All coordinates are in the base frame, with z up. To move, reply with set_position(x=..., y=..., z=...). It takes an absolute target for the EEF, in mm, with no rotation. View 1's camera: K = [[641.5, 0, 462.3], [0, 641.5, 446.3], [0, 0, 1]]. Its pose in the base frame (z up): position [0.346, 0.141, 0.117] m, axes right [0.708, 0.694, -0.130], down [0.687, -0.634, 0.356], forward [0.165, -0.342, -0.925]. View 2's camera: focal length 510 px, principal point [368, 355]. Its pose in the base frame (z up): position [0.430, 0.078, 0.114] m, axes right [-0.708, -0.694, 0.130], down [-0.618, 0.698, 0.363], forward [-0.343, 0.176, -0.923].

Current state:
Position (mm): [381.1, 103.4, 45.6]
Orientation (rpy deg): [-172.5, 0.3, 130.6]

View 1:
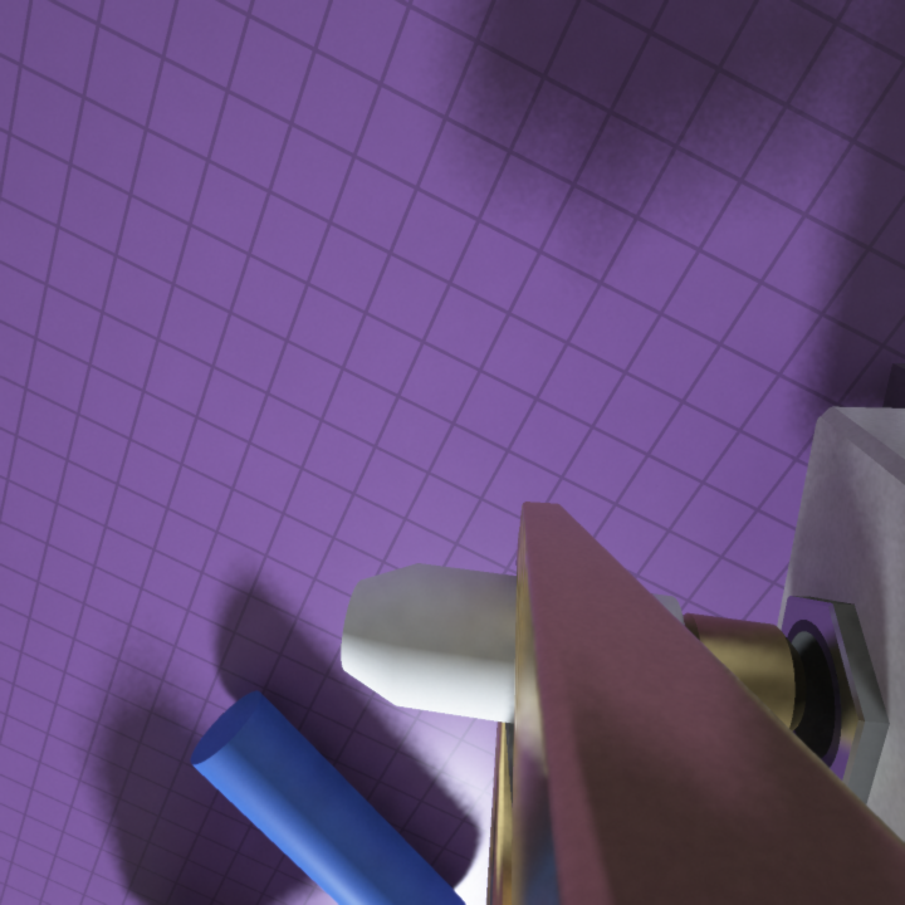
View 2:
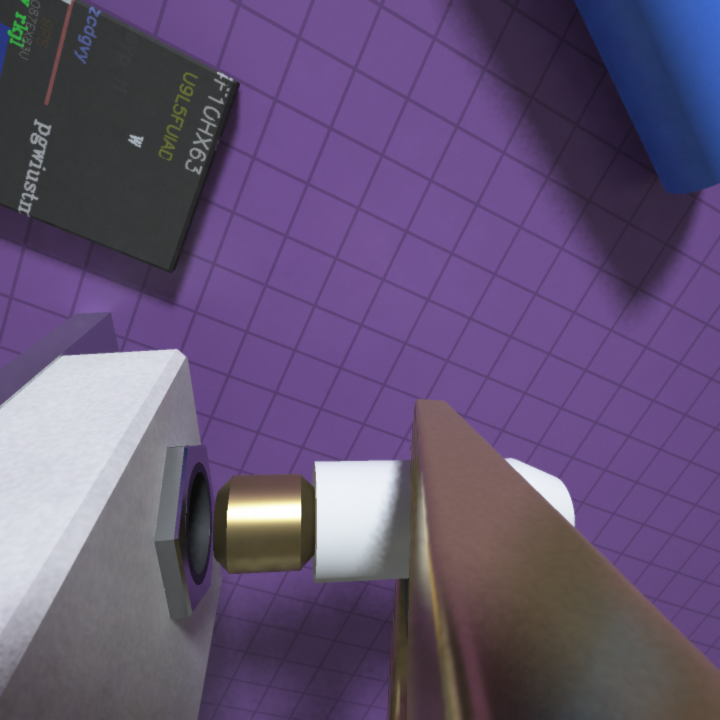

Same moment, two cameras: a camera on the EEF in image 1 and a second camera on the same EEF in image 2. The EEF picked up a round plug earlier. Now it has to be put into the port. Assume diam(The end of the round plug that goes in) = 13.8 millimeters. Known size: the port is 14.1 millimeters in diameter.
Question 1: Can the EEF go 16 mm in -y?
set_position(x=381.1, y=87.4, z=45.6)
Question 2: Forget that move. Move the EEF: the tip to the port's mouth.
set_position(x=383.3, y=104.6, z=45.7)
